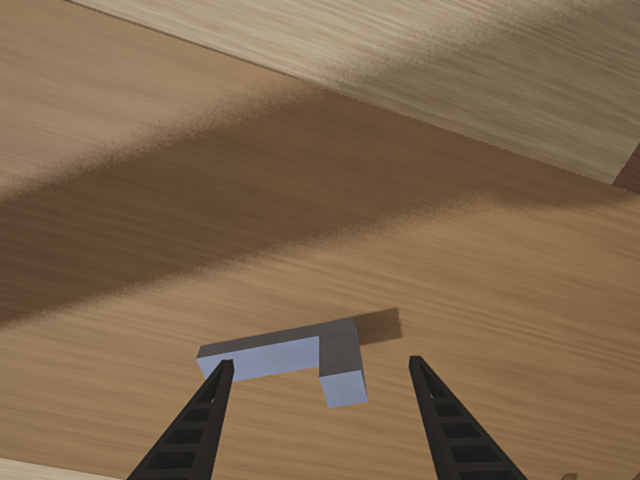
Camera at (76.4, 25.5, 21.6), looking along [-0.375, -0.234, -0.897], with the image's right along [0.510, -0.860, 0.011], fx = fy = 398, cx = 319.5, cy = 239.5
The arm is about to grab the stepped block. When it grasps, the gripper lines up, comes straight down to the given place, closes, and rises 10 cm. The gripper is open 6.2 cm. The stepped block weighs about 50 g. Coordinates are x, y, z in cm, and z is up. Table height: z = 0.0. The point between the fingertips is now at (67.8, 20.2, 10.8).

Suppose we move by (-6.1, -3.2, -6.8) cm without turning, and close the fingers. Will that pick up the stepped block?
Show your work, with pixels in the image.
Open fingertips: (260, 370) and (367, 368)
Their height above the table: 4.0 cm
Way in: clear.
The fingers overlap it by 0.8 cm from their tips.
Width at the pads: 2.4 cm
Once gripped, the pads press on it about 5° from head-on.
Weight: about 50 g
Center of mass: (302, 357), 2.6 cm horizontally from the middle of where it's gripped
The pads can hold that.
Answer: Yes
